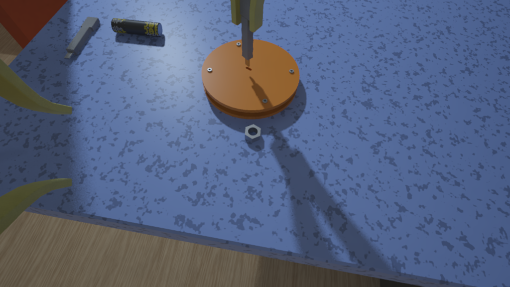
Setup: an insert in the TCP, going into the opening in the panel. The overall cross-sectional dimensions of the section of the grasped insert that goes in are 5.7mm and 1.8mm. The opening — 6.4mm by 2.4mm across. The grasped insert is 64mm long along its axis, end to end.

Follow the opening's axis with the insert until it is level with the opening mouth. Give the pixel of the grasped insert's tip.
x=247, y=71
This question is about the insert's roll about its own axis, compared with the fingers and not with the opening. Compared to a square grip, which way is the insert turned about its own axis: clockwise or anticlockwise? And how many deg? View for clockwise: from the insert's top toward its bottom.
Hard to tell from this view: somewhere between 26 deg clockwise and 28 deg anticlockwise. I'd look again from closer, or from another side.
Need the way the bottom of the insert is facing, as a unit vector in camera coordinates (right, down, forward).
[-0.01, 0.55, 0.84]
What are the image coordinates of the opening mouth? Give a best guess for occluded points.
x=248, y=68
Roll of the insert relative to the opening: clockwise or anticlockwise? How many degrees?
Can't tell exactly from this view: somewhere between 24 deg clockwise and 30 deg anticlockwise. A closer look or another angle would help.
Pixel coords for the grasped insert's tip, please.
x=247, y=65
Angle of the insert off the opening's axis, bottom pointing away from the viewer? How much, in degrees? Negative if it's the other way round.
-3
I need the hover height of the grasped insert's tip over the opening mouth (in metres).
0.0076 m
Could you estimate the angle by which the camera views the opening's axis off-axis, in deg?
47 deg
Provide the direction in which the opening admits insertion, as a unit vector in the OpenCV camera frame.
[-0.04, 0.51, 0.86]
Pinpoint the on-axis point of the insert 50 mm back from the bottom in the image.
x=247, y=11
